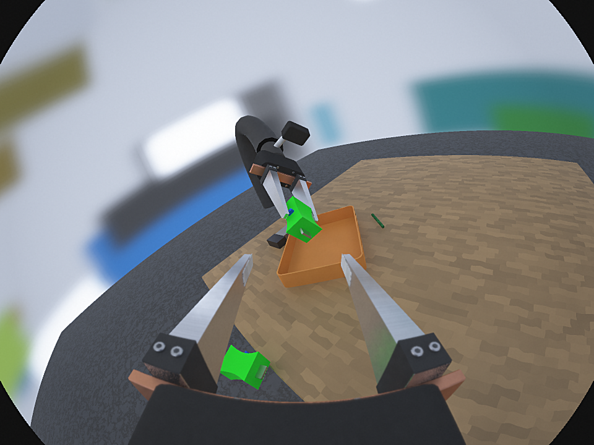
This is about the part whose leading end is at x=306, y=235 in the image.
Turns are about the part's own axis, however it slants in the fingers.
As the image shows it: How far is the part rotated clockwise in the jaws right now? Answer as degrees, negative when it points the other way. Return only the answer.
17.2
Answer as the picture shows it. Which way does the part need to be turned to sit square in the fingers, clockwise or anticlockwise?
Anticlockwise
